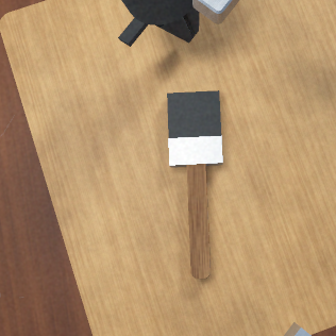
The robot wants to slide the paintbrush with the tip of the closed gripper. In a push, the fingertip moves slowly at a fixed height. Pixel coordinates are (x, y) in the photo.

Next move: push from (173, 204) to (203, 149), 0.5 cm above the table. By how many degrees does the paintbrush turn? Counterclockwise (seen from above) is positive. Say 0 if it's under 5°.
0
